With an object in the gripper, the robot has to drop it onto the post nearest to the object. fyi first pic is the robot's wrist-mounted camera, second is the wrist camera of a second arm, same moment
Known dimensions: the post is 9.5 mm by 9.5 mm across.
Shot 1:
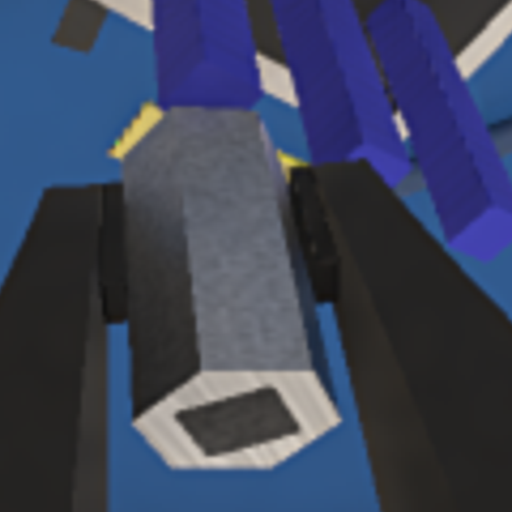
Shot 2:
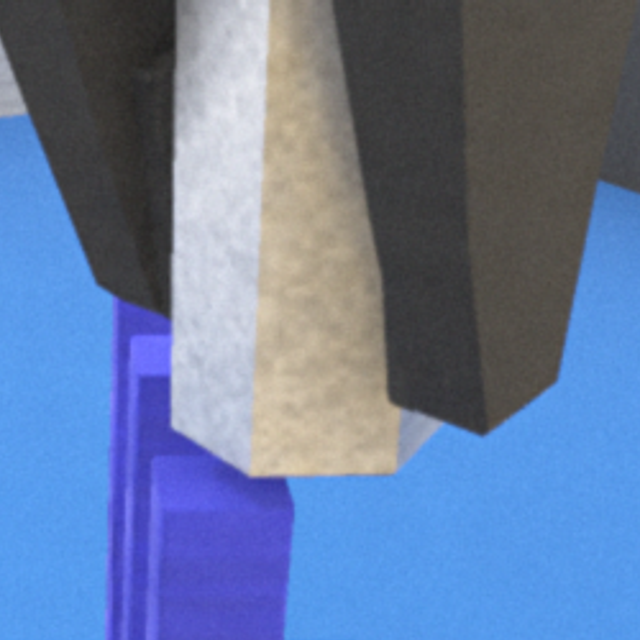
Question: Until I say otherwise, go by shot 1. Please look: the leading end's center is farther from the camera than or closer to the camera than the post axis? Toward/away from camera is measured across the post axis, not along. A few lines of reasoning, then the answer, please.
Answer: Shot 1: leading end at [203, 161], post at [211, 101]
Shot 2: leading end at [307, 427], post at [221, 481]
Let g be the gap along the axis, d the offset away from shot 1's camera, and s the offset to the right in shot 1
s ≈ -2.0 mm
In shot 1 it looks 7.2 mm out along the axis: 0.66 g + 0.76 d + 0.01 s = 7.2
In shot 2 it looks 4.3 mm out along the axis: 0.91 g + 0.32 d + 0.27 s = 4.3
Solving: g = 2.8 mm, d = 7.0 mm
So: farther
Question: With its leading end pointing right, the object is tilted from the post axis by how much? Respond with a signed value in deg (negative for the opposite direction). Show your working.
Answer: Leading end at [203, 161]
30 mm back along its center line: [229, 355]
If it were straight, that would be at [227, 360]
The difference has a component of 3.3 px right
At about 10.03 px/mm, that's 3.3 / 10.03 = 0.3 mm
Its rear end leans asin(0.3 / 30) = 1° that way, so its leading end points left
So: -1
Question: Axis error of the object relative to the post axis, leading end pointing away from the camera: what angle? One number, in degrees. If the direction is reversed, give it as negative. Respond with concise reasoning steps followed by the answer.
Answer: Leading end at [203, 161]
30 mm back along its center line: [229, 355]
If it were straight, that would be at [227, 360]
The difference has a component of 4.5 px closer to the camera
At about 5.36 px/mm, that's 4.5 / 5.36 = 0.8 mm
Its rear end leans asin(0.8 / 30) = 2° that way, so its leading end points farther from the camera
So: +2
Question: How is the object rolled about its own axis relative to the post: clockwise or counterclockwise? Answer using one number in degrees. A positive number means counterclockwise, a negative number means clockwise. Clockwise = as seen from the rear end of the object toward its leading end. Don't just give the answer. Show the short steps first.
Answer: Across its leading end, its midline runs from [137, 183] to [269, 137]
Matched to the post, that would run from [161, 203] to [247, 115]
So it's rolled about 32° clockwise
So: -32
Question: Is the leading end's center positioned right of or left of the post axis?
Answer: left
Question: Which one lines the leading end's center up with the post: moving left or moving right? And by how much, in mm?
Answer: 2.0 mm right
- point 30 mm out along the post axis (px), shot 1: [239, 295]
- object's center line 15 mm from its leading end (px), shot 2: [319, 227]
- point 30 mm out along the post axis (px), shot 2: [247, 55]
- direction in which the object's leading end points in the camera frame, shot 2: [0.02, 0.86, 0.51]
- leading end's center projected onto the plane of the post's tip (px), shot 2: [304, 462]
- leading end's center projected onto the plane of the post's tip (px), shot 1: [201, 145]
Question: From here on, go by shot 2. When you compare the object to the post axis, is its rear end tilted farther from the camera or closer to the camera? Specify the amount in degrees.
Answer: 1° closer
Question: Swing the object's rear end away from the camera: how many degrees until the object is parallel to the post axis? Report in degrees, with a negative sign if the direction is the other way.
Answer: +1
